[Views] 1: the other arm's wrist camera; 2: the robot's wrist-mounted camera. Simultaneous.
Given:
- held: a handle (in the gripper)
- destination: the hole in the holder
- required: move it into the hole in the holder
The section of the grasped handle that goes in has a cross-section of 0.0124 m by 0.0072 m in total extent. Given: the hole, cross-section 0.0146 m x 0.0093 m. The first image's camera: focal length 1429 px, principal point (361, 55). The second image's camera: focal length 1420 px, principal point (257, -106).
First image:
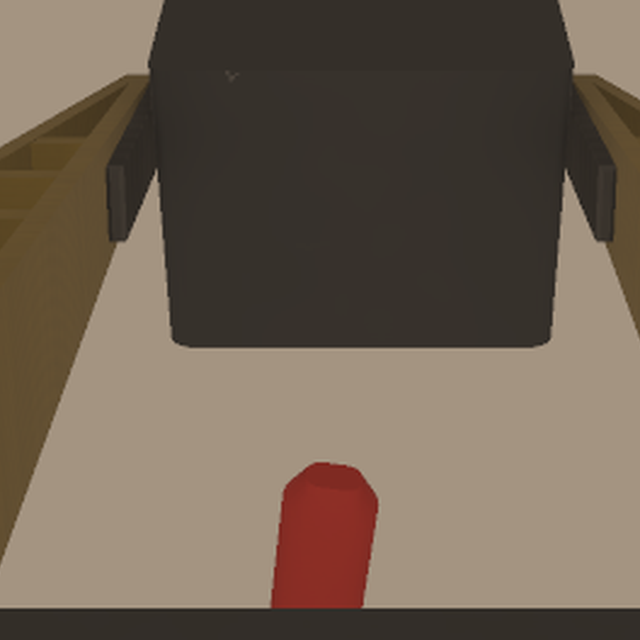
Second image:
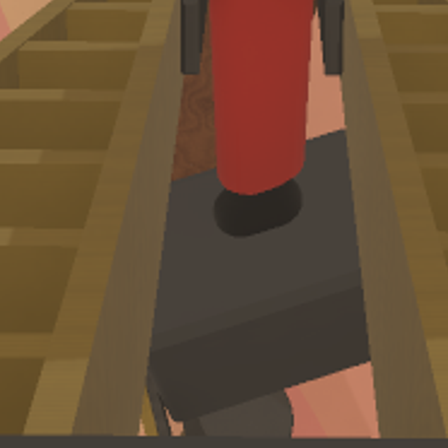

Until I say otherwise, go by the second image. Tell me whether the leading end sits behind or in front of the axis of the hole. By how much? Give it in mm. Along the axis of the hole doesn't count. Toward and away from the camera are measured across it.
in front, 9 mm
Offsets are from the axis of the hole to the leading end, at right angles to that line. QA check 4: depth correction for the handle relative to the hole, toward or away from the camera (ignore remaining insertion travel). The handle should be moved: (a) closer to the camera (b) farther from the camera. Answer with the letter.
b
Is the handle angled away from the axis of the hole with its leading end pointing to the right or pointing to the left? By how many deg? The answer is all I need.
left, 6 degrees
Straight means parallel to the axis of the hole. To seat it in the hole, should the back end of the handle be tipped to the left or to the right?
left
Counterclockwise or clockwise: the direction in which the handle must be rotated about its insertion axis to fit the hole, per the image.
clockwise
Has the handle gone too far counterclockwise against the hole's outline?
Yes
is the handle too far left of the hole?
no
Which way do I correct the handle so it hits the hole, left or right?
left
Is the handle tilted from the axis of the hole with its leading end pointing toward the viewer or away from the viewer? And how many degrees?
0 degrees
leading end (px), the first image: (333, 476)
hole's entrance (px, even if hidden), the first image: (339, 264)
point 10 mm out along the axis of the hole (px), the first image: (340, 327)
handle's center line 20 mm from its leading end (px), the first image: (319, 584)
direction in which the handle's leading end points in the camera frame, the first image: [0.11, -0.87, -0.49]
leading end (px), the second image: (260, 177)
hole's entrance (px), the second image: (257, 204)
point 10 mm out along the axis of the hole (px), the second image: (251, 177)
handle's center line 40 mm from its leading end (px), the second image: (261, 20)
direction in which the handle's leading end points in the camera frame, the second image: [0.00, 0.62, 0.79]
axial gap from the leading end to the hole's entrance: 27 mm
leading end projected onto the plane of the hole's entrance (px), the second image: (278, 252)
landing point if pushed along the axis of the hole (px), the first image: (331, 309)
